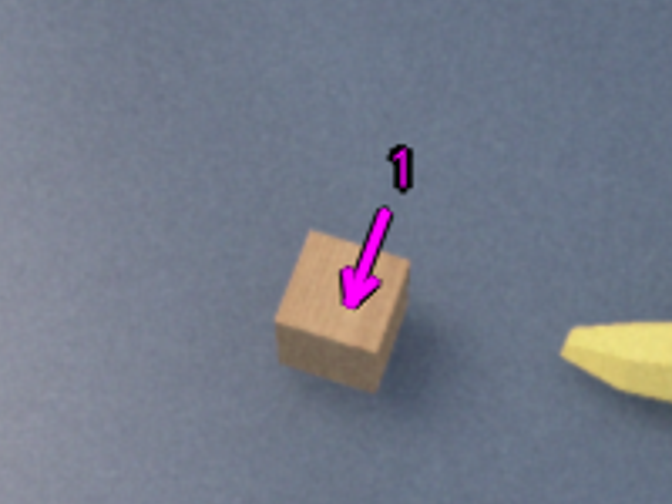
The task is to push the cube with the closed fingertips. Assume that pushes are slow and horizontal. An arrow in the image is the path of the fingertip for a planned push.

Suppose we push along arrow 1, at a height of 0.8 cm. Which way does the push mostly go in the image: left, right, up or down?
down

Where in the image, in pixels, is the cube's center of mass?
(343, 313)

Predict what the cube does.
It slides along with almost no turn.
